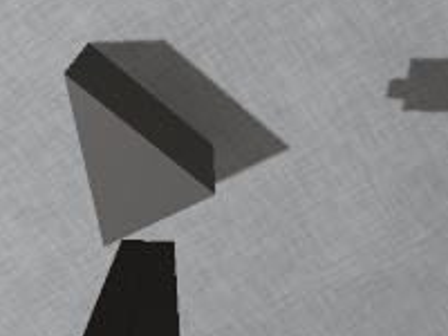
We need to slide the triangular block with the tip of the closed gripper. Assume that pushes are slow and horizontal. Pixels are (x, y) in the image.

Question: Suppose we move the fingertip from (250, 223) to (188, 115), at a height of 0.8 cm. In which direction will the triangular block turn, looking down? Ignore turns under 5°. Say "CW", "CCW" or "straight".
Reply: CCW
